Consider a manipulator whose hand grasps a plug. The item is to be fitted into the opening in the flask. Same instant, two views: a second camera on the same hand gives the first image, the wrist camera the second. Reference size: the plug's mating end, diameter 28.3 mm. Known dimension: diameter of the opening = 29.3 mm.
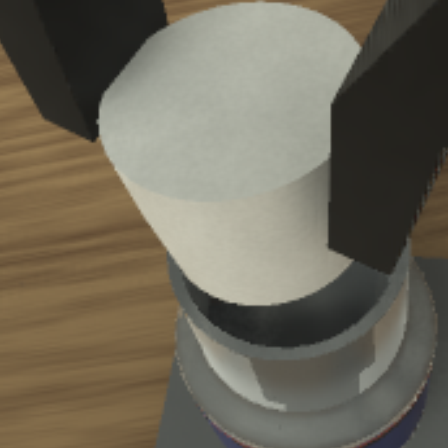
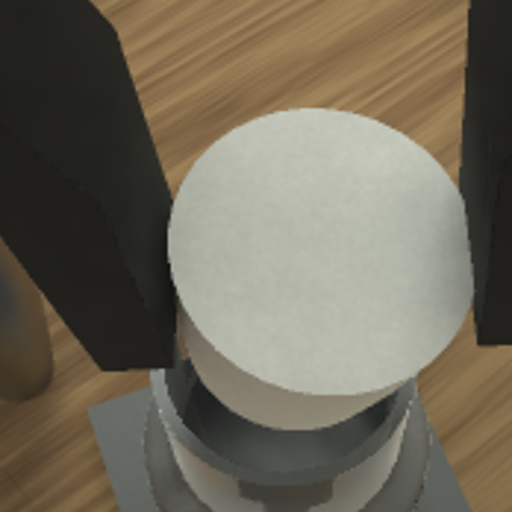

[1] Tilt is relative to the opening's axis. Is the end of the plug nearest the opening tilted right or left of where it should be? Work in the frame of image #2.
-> left
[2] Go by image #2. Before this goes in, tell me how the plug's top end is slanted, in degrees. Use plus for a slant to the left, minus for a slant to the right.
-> -8°
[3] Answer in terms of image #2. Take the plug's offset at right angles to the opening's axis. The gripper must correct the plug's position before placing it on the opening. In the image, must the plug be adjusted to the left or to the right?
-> To the left
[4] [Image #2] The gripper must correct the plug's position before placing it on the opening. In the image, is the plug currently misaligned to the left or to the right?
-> To the right
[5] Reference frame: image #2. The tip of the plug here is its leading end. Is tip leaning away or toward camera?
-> away
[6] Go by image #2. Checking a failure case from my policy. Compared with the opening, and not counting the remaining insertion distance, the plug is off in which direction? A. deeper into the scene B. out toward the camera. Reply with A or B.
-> A
